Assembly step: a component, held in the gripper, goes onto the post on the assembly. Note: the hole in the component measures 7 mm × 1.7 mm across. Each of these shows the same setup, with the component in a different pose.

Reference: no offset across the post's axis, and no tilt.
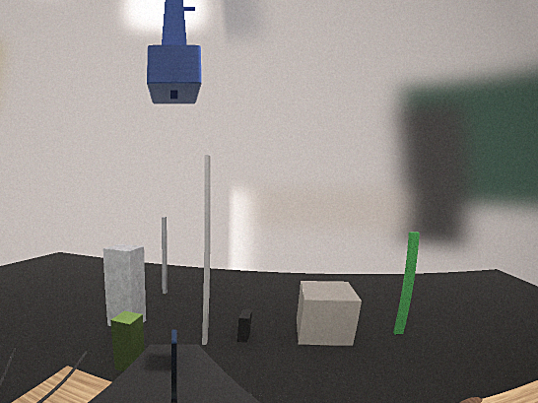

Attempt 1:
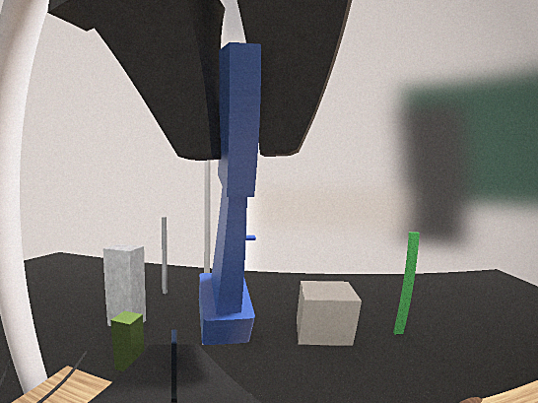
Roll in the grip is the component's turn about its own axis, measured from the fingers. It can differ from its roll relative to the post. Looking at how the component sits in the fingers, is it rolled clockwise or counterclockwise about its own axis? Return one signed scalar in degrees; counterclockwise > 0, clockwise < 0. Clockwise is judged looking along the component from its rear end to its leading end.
23
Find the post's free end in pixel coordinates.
x=174, y=335
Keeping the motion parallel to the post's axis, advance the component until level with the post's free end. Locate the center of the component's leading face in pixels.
x=221, y=333

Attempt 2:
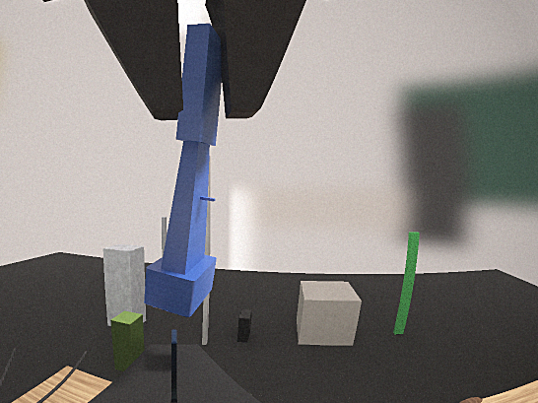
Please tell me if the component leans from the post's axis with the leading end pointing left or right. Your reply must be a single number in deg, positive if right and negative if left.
-6
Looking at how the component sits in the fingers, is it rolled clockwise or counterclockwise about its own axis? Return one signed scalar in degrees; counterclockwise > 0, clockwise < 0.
-24
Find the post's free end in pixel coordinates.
x=174, y=335
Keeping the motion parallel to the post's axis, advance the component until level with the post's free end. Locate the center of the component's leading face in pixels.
x=179, y=335

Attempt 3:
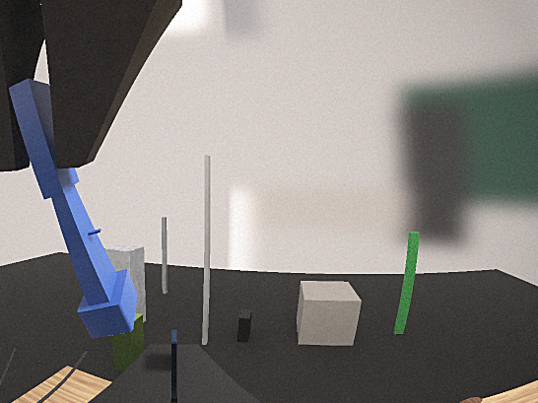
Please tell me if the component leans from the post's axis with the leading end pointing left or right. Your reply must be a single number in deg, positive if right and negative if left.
17
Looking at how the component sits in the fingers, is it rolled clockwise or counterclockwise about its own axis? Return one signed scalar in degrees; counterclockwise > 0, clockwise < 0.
2
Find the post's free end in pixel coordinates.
x=174, y=335
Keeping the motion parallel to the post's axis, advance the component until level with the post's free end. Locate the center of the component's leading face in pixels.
x=117, y=325

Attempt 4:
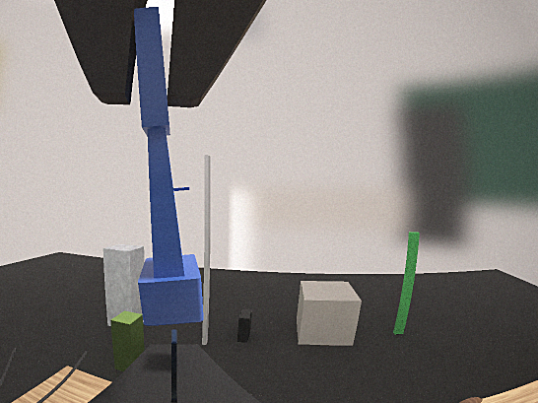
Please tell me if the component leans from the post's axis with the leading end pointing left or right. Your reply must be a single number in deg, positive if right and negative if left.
5
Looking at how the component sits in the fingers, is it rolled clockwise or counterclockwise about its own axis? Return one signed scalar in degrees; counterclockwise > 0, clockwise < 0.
0
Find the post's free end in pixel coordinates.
x=174, y=335
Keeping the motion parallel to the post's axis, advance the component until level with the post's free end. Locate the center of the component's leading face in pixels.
x=173, y=354

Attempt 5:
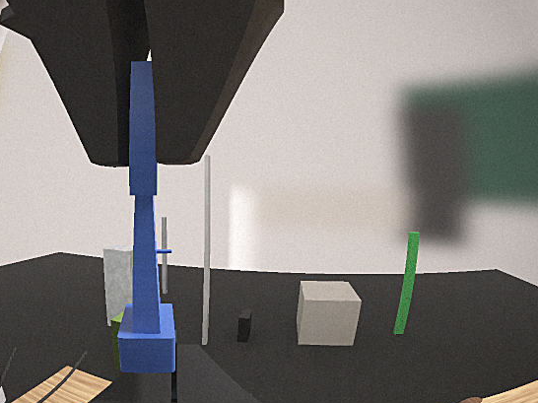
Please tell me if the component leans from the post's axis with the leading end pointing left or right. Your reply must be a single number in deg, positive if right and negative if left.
0
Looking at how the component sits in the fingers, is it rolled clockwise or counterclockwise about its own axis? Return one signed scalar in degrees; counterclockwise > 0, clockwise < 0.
21
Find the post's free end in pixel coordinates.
x=174, y=335
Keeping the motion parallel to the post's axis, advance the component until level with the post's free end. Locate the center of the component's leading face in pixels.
x=149, y=352

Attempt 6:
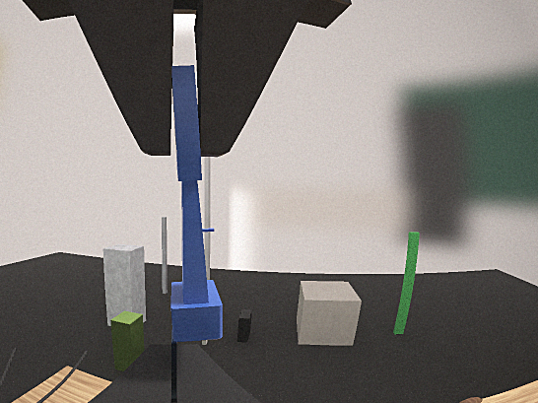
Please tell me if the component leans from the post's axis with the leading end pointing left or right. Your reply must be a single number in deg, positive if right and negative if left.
3
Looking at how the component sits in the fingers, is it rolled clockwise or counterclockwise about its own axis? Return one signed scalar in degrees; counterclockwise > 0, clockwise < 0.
0
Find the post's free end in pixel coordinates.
x=174, y=335
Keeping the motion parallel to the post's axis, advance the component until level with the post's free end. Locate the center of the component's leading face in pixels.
x=195, y=333

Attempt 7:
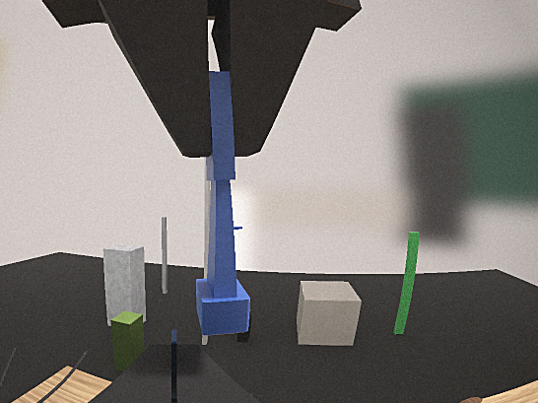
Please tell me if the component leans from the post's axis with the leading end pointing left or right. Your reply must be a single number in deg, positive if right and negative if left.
2
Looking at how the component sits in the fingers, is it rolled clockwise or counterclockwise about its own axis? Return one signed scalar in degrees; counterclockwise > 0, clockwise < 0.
1
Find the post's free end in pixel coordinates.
x=174, y=335
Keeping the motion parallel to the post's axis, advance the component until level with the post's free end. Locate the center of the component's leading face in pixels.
x=219, y=328
